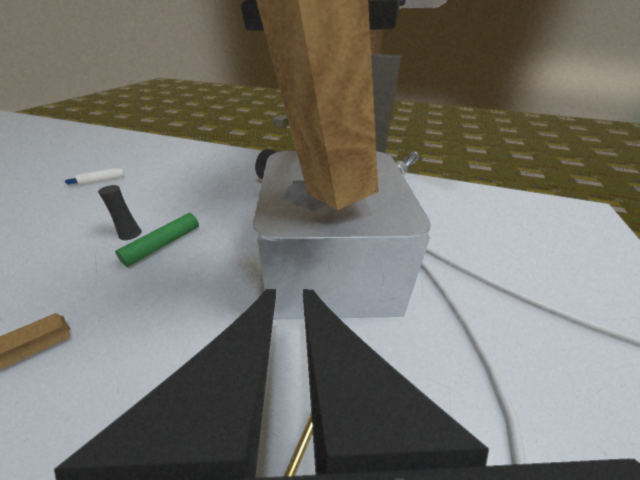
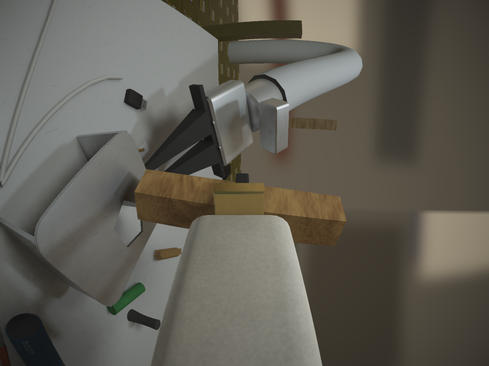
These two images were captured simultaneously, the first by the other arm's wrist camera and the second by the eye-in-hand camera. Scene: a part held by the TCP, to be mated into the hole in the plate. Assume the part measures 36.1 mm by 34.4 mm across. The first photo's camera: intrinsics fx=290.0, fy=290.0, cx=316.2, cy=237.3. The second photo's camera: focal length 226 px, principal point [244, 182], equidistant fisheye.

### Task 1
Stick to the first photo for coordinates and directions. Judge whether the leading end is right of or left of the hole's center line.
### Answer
right
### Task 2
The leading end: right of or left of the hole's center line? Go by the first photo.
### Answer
right
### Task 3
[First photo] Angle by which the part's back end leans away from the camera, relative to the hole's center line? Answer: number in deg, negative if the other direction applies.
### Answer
-7.4
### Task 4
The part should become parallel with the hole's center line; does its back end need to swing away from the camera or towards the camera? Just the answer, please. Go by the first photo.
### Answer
away
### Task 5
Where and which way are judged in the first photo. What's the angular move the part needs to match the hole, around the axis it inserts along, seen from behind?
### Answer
15.5 degrees counterclockwise
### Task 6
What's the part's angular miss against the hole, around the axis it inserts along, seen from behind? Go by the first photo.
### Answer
15.5 degrees clockwise
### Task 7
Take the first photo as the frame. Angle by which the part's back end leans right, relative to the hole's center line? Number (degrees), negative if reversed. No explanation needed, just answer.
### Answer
-11.6
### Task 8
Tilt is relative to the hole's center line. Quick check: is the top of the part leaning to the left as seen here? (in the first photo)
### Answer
Yes.
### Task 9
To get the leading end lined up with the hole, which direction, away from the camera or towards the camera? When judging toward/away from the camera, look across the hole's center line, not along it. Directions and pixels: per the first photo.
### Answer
away
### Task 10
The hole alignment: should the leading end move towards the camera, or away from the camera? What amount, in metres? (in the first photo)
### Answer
0.0144 m away
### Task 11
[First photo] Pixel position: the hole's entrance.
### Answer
[311, 192]
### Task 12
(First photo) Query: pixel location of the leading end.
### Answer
[343, 185]
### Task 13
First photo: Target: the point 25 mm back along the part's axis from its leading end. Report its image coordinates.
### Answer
[336, 141]
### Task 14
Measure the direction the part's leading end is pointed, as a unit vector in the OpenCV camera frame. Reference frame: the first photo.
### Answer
[0.19, 0.69, 0.70]
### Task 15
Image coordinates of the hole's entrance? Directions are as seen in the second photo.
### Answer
[130, 222]
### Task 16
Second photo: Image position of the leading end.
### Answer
[144, 194]
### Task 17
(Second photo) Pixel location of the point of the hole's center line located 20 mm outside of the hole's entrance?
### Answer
[151, 226]
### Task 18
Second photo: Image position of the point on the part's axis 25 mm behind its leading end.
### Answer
[176, 200]
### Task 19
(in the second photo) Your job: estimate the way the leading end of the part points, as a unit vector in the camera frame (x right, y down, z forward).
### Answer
[-0.99, -0.14, -0.03]
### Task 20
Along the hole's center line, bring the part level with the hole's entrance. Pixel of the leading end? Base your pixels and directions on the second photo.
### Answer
[131, 193]
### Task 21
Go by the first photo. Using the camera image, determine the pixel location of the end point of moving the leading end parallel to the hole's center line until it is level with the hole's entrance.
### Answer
[341, 207]
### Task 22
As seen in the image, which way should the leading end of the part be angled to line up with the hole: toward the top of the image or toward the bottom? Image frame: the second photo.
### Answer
bottom
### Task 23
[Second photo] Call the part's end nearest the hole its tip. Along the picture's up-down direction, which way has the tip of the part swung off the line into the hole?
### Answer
Upward
